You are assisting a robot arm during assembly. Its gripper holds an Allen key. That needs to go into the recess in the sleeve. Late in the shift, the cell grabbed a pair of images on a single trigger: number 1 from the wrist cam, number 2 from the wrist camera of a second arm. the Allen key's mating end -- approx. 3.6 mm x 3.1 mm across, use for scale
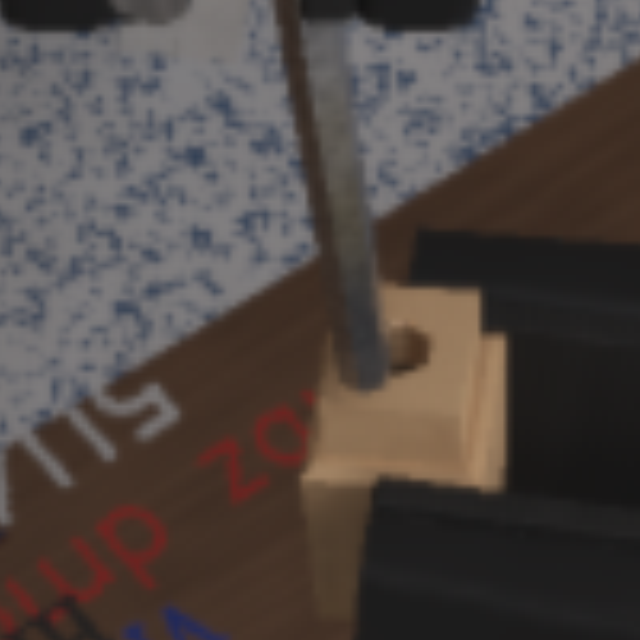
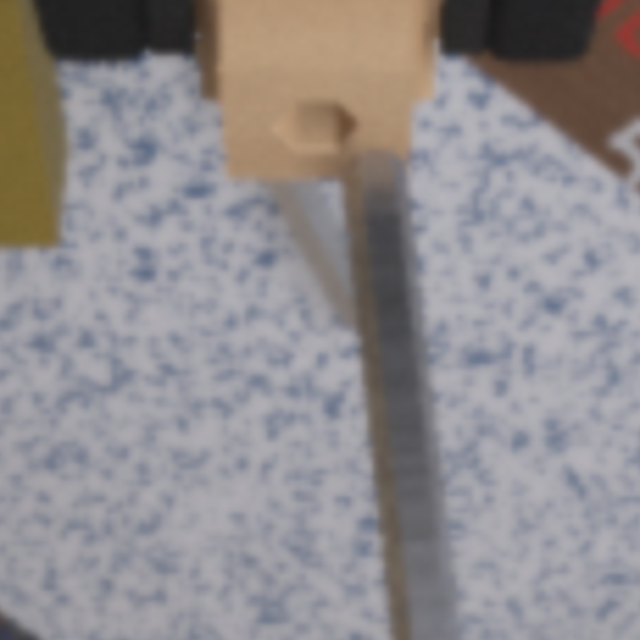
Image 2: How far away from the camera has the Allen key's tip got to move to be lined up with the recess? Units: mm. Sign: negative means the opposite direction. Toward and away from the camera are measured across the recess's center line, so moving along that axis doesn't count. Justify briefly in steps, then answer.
Image 2: tip at (372, 164), recess at (317, 127)
Image 1: tip at (365, 373), recess at (400, 348)
Let g be the gap along the axis, d the offset away from image 2's camera, and s the offset to the right in image 2
s ≈ 2.9 mm
In image 2 it looks 1.9 mm out along the axis: 0.82 g + 0.58 d - 0.01 s = 1.9
In image 1 it looks -2.3 mm across the axis (right is positive): -0.99 d - 0.17 s = -2.3
Solving: g = 1.1 mm, d = 1.8 mm
Answer: -1.8

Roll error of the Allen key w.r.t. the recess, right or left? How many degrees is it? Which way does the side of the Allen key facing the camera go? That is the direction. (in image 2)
Unclear from this view: somewhere between 17 degrees left and 11 degrees right. A closer look or another angle would help.

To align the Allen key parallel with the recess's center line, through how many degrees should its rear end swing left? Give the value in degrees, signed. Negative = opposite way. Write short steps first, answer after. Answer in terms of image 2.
Tip at (372, 164)
20 mm back along its center line: (412, 512)
If it were straight, that would be at (375, 509)
The difference has a component of 37.6 px right
At about 19.63 px/mm, that's 37.6 / 19.63 = 1.9 mm
Its rear end leans asin(1.9 / 20) = 5° that way, so its tip points left
Answer: +5
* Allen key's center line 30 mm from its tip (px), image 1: (316, 59)
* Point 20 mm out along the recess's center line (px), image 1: (388, 124)
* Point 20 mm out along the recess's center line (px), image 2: (317, 475)
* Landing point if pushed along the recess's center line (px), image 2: (372, 148)
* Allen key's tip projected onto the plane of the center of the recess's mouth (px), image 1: (366, 383)
